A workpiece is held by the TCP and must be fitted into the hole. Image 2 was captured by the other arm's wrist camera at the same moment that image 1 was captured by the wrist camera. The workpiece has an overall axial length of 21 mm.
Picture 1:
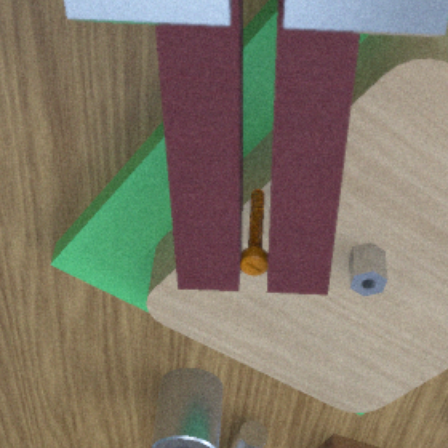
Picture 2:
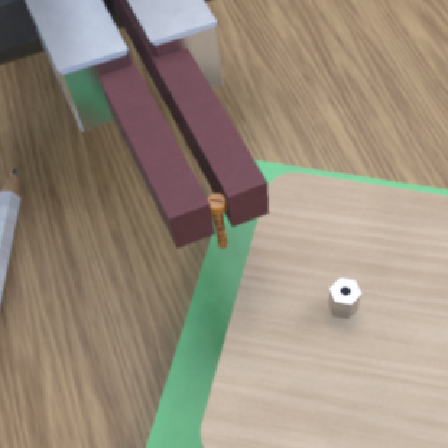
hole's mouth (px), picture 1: [368, 284]
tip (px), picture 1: [258, 193]
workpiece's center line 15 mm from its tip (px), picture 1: [255, 243]
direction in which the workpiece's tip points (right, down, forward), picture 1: [0.02, -0.75, 0.66]
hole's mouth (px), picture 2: [345, 291]
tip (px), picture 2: [222, 245]
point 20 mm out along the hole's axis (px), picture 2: [350, 253]
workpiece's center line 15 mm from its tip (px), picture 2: [218, 215]
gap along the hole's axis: 2 mm
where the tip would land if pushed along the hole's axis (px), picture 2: [223, 249]
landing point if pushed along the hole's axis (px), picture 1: [258, 186]
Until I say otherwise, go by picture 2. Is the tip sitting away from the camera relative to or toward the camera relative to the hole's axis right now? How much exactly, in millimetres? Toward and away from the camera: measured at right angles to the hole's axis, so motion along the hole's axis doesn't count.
16 mm away
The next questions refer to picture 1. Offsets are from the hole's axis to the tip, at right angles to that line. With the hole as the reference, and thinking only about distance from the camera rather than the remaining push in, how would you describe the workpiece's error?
Closer to the camera than the target
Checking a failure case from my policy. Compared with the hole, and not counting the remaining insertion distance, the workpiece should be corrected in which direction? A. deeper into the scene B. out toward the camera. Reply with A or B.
A
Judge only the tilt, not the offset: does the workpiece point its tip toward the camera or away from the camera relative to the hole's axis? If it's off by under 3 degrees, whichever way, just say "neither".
neither
